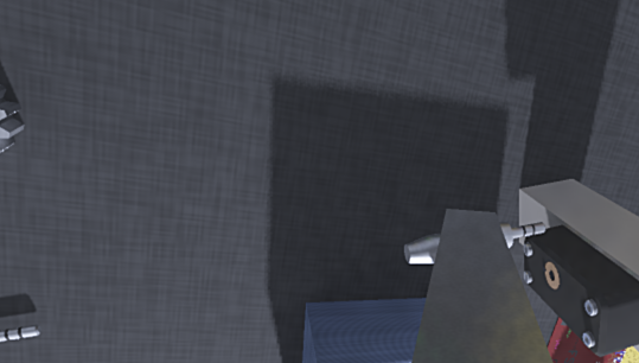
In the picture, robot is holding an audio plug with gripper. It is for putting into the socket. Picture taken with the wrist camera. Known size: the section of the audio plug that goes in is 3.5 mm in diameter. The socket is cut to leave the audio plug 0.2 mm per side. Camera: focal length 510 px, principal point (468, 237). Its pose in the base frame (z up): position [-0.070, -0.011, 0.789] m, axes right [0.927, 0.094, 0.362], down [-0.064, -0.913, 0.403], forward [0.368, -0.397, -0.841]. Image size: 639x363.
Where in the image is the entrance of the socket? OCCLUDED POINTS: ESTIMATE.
(551, 275)
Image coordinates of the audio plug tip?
(543, 226)
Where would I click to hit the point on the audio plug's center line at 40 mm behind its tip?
(429, 249)
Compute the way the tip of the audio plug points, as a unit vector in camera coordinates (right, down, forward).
[0.90, -0.17, 0.40]
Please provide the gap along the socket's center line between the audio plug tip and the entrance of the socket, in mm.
1.4 mm
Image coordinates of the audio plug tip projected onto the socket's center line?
(548, 276)
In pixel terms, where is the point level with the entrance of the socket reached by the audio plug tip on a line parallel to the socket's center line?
(547, 226)
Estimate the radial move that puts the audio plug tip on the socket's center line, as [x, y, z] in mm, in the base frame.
[2.5, -16.6, 4.0]
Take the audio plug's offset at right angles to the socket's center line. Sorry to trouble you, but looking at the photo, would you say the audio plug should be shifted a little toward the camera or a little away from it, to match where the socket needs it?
away
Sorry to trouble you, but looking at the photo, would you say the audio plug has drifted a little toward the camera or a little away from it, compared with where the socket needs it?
toward
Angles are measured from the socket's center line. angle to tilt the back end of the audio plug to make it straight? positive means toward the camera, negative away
-5.7°
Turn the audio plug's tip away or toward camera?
toward
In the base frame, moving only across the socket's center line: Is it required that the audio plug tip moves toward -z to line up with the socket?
No
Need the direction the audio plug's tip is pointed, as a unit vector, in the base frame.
[0.99, 0.09, -0.08]
